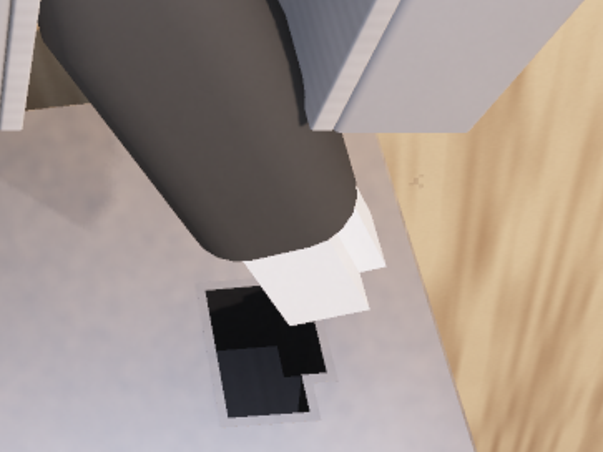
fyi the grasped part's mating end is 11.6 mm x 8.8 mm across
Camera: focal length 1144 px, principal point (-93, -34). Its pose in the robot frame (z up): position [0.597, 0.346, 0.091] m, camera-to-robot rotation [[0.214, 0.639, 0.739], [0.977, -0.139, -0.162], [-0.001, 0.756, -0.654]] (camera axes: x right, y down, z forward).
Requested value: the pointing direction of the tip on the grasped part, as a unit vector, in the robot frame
[0.96, 0.29, 0.01]
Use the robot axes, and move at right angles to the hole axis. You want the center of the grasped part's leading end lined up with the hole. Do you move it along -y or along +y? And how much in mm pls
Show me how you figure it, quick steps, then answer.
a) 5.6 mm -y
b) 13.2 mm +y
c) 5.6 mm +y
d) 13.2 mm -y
Move right ≈ -4.4 mm, along [0.00, 0.96, 0.26]
Move to the far side ≈ -5.2 mm, along [0.00, 0.26, -0.96]
y: -4.4 × 0.96 + -5.2 × 0.26 = -5.6 mm
Final answer: a
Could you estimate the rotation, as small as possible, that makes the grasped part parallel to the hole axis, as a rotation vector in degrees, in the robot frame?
[0, 1, -17]
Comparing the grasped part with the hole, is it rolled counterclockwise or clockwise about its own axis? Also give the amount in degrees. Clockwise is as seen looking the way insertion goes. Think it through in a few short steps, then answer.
Across its tip, its midline runs from (264, 266) to (365, 243)
Matched to the hole, that would run from (264, 266) to (365, 243)
So it's rolled about 0°
Final answer: 0°
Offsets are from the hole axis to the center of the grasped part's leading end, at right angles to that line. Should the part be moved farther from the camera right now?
No
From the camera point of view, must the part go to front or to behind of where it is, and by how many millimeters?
To front, 5.2 mm
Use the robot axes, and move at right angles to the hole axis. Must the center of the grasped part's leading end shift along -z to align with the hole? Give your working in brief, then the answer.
Move right ≈ -4.4 mm, along [0.00, 0.96, 0.26]
Move to the far side ≈ -5.2 mm, along [0.00, 0.26, -0.96]
z: -4.4 × 0.26 + -5.2 × -0.96 = 3.8 mm
Final answer: no
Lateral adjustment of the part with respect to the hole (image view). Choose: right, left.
Left
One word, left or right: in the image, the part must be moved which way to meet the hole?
left
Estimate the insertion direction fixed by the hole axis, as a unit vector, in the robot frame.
[1.00, 0.00, 0.00]
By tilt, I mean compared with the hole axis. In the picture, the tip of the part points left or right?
right
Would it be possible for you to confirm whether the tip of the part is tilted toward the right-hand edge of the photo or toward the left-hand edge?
It is tilted toward the right-hand edge.
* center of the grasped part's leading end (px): (314, 255)
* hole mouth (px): (255, 348)
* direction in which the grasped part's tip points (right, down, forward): [0.49, 0.58, 0.65]
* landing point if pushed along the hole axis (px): (308, 303)
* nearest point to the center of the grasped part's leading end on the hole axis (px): (256, 303)
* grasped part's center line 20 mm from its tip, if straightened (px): (327, 132)
